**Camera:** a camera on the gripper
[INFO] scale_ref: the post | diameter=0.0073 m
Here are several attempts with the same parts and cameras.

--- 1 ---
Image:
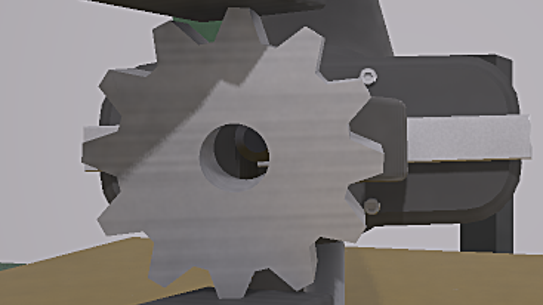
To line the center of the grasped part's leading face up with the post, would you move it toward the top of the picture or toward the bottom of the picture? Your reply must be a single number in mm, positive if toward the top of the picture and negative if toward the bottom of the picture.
1.5

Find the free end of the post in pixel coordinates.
[257, 138]

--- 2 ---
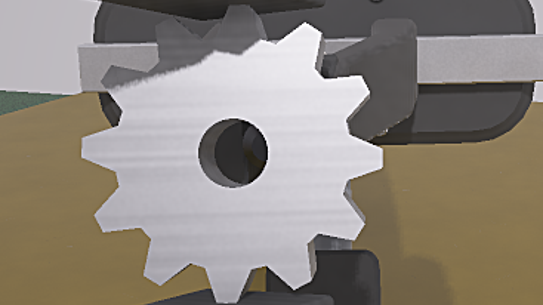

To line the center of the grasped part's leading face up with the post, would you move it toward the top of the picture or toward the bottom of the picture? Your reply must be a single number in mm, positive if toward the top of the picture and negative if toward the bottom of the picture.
0.0

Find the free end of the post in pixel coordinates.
[267, 146]

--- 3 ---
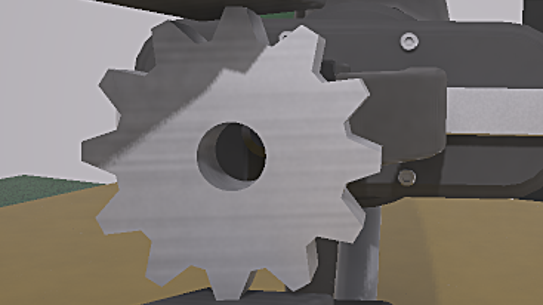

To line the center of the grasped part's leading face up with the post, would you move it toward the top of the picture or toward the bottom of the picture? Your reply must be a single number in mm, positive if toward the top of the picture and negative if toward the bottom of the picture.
2.2

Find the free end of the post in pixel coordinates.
[265, 132]

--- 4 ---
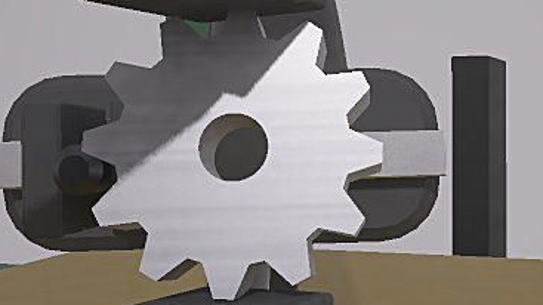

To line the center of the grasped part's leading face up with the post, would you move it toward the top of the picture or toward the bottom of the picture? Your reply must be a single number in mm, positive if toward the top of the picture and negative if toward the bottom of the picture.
-1.7

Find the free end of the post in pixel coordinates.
[73, 169]

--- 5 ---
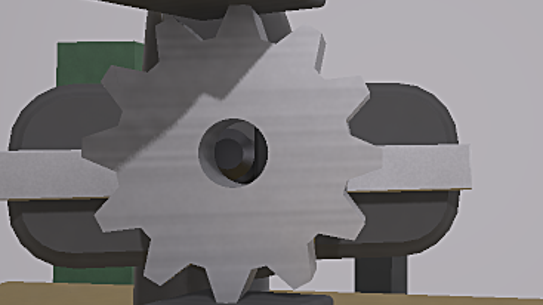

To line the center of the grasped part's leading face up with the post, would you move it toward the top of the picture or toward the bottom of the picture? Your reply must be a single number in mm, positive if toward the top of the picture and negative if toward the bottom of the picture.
-0.1

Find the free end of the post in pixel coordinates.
[227, 153]

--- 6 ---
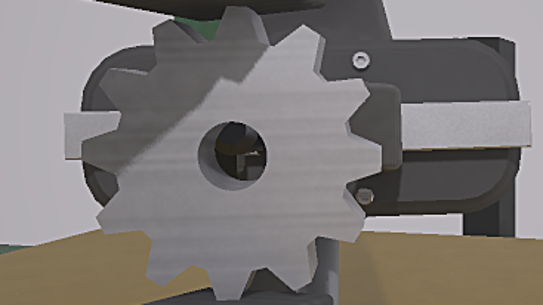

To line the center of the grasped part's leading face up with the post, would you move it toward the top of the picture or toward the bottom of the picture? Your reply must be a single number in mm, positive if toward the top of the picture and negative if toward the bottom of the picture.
2.8

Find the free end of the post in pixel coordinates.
[230, 129]

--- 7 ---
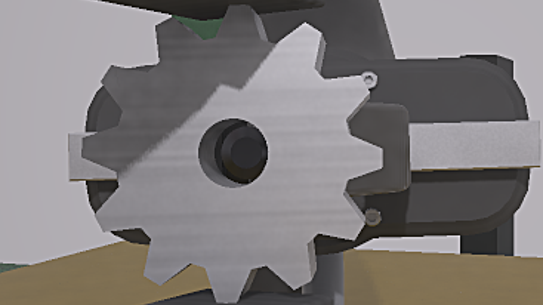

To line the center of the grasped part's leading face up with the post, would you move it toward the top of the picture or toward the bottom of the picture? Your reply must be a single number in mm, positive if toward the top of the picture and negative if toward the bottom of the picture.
0.0

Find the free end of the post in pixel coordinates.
[246, 152]

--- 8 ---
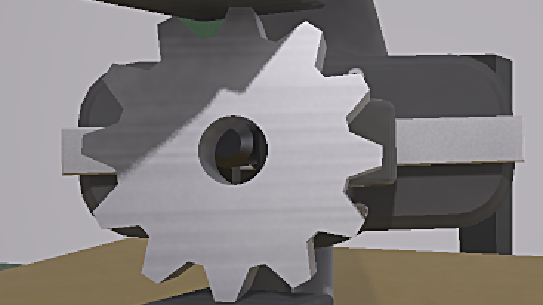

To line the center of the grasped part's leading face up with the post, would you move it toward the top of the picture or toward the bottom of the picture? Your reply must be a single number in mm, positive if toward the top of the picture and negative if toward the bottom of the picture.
1.8

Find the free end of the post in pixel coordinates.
[225, 142]
